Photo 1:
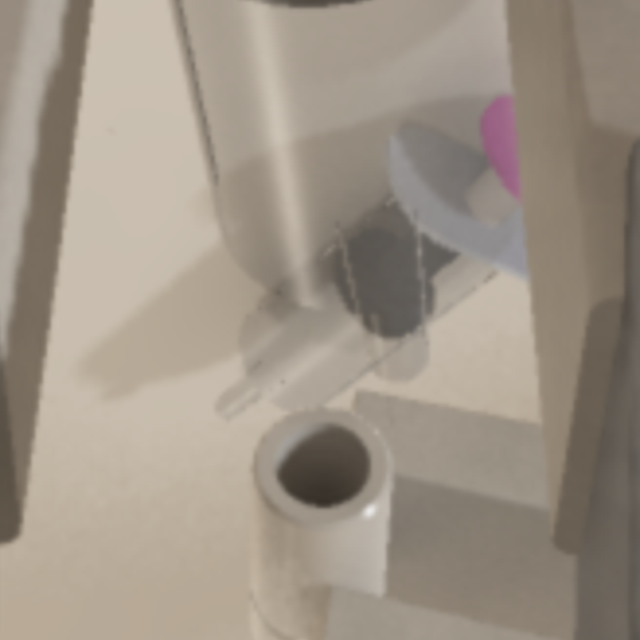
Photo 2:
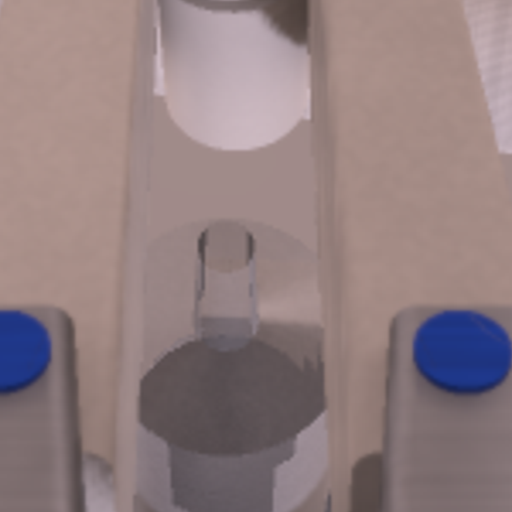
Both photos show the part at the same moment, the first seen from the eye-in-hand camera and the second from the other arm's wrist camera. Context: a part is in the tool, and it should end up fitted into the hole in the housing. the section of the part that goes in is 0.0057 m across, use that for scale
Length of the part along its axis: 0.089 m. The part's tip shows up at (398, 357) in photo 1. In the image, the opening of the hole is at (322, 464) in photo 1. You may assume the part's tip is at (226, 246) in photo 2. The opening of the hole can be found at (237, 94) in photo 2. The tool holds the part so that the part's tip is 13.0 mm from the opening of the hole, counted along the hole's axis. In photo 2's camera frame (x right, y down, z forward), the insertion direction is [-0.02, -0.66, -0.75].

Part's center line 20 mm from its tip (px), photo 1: (369, 169)
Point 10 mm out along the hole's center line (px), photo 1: (325, 386)
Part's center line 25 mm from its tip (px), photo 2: (225, 359)
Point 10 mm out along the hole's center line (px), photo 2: (239, 170)
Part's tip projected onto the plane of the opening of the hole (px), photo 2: (221, 151)
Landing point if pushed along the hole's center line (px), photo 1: (391, 459)
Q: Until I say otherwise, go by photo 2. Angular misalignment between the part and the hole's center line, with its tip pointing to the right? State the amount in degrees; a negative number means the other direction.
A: +1
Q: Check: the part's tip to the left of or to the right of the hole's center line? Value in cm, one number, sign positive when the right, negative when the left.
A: -0.1
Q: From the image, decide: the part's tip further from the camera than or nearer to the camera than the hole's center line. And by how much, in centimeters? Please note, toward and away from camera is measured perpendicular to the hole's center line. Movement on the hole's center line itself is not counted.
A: 0.5 cm nearer
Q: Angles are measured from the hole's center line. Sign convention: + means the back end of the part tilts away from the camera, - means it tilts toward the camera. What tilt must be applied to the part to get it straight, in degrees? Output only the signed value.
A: -8
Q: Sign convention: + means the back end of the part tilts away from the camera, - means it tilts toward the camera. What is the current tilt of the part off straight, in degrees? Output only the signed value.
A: +8
